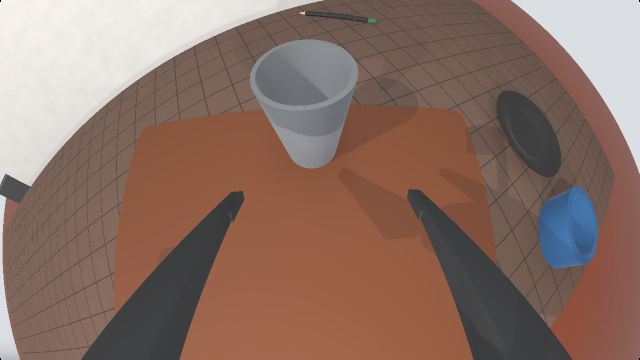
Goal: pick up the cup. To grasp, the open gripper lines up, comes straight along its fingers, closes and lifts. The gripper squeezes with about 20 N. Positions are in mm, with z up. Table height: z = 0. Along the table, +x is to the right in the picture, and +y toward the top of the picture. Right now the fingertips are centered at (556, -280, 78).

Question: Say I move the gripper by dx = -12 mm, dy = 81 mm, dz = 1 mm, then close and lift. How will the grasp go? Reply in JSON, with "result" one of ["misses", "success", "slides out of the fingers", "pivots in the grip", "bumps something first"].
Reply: {"result": "success"}

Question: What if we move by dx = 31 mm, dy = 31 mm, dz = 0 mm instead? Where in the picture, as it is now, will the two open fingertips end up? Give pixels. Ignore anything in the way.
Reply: (299, 145) and (443, 146)

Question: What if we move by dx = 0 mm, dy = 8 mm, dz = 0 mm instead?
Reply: (245, 181) and (405, 180)

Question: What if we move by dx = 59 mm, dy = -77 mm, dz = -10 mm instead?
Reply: (348, 331) and (487, 306)

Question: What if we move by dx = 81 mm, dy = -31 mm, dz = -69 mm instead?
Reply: (368, 254) and (464, 245)

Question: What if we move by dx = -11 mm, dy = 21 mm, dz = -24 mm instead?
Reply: (243, 176) and (377, 174)

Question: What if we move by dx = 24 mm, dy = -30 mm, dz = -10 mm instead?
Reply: (285, 250) and (441, 243)

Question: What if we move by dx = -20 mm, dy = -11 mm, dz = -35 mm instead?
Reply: (233, 223) and (364, 224)
